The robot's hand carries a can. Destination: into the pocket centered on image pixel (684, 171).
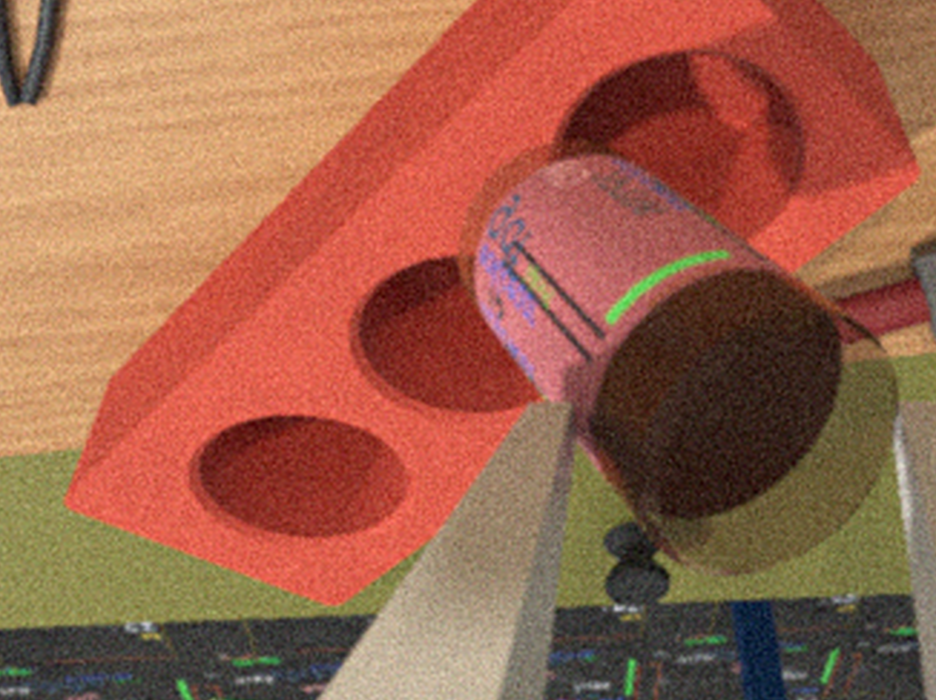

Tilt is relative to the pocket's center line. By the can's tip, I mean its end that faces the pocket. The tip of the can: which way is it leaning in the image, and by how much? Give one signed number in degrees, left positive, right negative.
22°
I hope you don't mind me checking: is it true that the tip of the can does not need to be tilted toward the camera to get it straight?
No
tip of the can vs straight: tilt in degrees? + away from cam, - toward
+16°
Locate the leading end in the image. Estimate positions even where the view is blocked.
(560, 241)
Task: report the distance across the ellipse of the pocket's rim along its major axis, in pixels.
248
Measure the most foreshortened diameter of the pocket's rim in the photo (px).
204
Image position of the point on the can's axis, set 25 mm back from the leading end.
(615, 294)
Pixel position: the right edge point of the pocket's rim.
(806, 162)
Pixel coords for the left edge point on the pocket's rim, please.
(560, 180)
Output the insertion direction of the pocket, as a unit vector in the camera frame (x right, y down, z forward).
[-0.12, -0.72, 0.69]
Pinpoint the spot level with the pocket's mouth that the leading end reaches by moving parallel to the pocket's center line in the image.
(558, 179)
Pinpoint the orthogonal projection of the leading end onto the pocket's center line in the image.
(694, 231)
